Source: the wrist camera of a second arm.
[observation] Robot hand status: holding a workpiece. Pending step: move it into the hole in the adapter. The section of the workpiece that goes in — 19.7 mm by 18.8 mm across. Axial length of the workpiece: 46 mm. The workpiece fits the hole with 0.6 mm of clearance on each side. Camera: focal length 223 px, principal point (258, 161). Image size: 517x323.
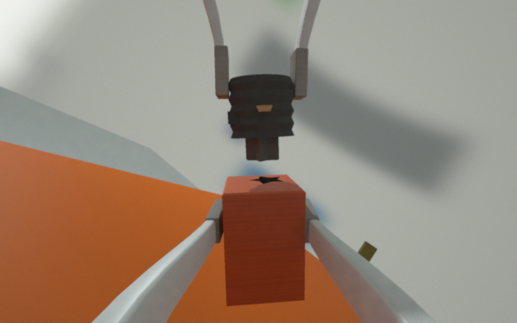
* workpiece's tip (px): (263, 159)
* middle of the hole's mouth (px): (267, 179)
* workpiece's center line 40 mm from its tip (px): (260, 90)
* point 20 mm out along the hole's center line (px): (266, 147)
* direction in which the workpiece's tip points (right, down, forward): [0.04, 0.99, 0.14]
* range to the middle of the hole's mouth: 13.8 cm
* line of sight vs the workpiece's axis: 82 deg
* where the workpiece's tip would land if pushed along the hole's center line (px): (263, 180)
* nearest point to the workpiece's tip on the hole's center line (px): (266, 159)
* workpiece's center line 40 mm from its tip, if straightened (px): (262, 90)
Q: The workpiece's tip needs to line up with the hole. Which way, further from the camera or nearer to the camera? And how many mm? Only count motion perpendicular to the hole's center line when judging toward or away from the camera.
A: Can't tell exactly from this view: probably between 3 mm nearer and 9 mm further. I'd look again from closer, or from another side.
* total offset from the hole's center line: 3 mm
